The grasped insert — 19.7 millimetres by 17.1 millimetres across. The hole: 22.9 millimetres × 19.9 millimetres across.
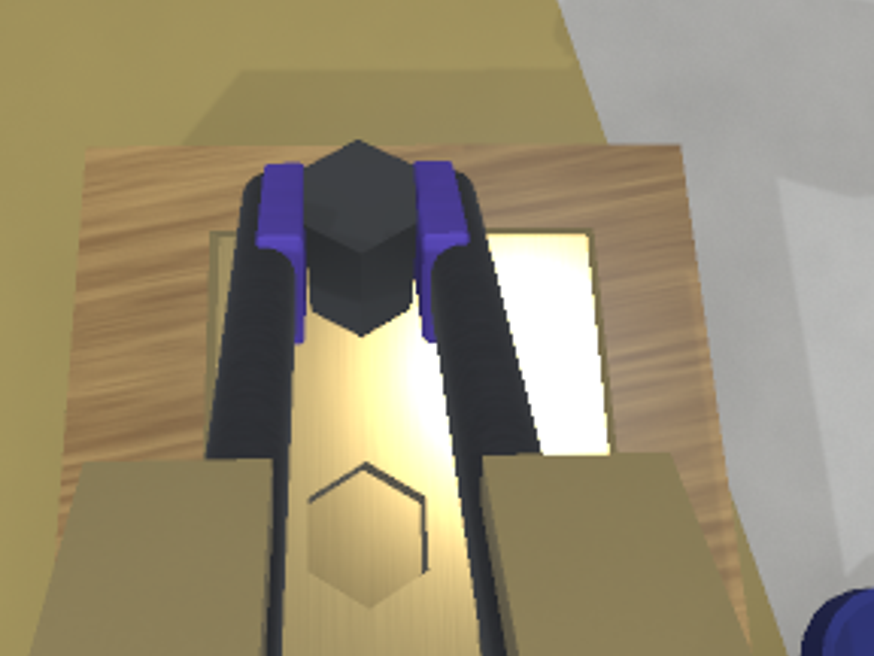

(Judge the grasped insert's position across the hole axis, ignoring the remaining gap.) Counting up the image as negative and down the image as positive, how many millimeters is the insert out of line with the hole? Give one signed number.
-38.9 mm
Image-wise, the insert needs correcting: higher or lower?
Lower
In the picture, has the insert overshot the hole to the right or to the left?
It has overshot to the left.
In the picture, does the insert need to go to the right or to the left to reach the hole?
It needs to go to the right.
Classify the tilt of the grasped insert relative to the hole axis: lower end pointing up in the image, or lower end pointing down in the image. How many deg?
10.5° down
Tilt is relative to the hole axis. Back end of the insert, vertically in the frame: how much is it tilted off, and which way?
10.5°, up
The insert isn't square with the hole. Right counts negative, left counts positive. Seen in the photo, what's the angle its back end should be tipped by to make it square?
-2.5°
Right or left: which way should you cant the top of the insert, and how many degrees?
Right, 2.5 degrees
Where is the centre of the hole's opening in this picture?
(367, 533)
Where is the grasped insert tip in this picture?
(360, 283)
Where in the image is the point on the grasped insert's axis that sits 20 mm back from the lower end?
(359, 229)
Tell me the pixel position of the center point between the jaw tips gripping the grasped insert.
(358, 211)
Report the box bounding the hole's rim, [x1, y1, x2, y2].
[308, 465, 428, 604]
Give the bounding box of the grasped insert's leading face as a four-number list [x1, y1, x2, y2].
[310, 234, 411, 334]
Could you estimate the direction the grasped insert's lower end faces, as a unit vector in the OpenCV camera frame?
[0.02, 0.60, 0.80]
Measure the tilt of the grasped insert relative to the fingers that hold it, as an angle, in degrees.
53.8
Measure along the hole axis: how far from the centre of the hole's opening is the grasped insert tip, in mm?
Unclear when looking along the axis: about 0 to 23 mm. A side view would help.
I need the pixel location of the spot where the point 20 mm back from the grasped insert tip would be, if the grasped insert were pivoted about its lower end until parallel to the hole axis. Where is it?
(365, 251)
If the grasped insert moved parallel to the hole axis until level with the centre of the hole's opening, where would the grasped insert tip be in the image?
(357, 300)
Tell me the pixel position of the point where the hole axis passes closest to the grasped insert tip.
(371, 527)
